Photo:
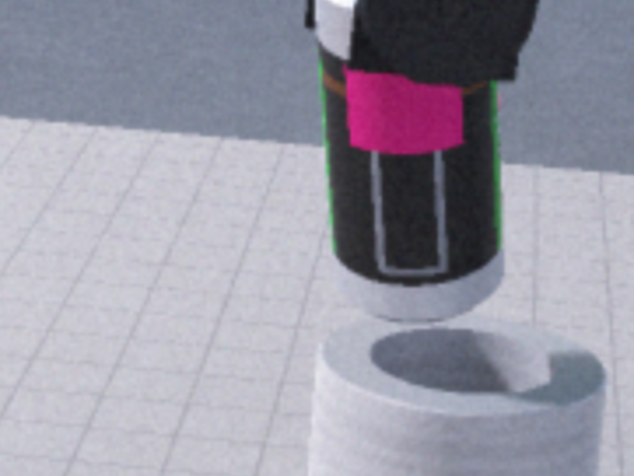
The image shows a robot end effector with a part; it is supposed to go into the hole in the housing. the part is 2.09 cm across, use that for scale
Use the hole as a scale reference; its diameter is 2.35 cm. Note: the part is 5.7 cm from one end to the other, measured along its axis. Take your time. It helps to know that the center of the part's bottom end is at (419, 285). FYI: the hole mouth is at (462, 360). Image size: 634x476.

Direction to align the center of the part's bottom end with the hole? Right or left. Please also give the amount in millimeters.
Right, 6.1 mm
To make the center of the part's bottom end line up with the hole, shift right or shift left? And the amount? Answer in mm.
Right, 6.1 mm
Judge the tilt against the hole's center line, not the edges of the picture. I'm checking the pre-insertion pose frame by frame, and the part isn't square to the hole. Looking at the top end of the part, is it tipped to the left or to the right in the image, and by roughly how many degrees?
To the left, about 6°
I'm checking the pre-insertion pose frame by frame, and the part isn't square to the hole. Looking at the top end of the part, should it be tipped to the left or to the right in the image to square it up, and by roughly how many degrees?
To the right, about 6°
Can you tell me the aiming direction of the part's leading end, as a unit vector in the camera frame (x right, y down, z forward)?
[0.05, 0.89, 0.45]
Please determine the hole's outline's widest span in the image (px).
188 px
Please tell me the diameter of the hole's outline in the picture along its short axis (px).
64 px
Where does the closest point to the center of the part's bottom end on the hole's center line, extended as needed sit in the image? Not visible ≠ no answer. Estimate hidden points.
(469, 285)
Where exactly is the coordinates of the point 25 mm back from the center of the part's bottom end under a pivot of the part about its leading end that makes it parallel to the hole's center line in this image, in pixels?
(436, 89)
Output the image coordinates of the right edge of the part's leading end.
(488, 285)
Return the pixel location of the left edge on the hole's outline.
(369, 351)
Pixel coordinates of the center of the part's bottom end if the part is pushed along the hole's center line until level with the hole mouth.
(413, 359)
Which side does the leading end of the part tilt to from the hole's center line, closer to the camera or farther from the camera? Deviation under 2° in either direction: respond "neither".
Farther
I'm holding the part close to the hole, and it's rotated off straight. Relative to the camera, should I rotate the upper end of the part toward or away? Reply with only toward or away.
away
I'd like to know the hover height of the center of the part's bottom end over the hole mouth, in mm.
9.7 mm
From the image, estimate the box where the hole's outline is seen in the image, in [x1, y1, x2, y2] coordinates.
[369, 328, 556, 394]
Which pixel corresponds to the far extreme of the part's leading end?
(421, 248)
